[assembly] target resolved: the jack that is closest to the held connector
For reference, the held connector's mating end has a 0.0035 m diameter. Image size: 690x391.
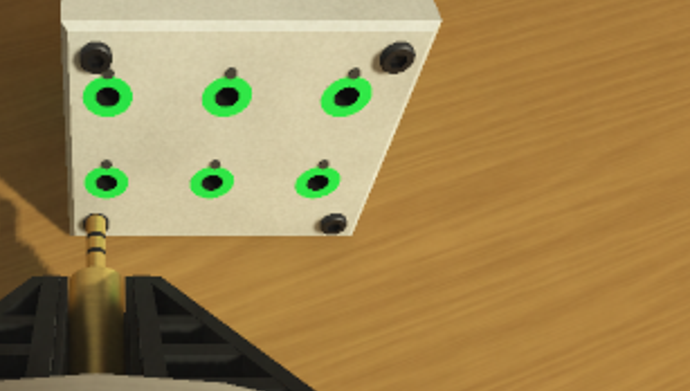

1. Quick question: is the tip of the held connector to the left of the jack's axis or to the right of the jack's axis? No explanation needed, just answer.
Left
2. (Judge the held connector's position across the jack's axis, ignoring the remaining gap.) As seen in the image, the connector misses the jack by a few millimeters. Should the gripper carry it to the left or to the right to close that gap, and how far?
To the right, 2.0 mm
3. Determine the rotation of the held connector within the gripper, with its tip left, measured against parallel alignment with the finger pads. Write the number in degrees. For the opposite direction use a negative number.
0
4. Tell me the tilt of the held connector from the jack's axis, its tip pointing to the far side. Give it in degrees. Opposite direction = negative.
-3
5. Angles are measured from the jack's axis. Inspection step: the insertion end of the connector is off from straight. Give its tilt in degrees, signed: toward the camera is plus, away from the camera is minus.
3°
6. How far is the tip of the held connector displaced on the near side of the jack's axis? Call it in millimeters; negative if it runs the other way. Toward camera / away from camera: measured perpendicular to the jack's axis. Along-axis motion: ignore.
0.2
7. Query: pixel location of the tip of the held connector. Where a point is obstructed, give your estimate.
(95, 218)
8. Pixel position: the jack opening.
(106, 182)
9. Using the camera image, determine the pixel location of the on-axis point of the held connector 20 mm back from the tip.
(96, 311)
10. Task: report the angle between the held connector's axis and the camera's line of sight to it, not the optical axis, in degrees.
51
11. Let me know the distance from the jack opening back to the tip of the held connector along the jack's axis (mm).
9.3
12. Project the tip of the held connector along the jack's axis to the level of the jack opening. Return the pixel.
(95, 182)
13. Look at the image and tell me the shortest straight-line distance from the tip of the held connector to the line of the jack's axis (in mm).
2.0
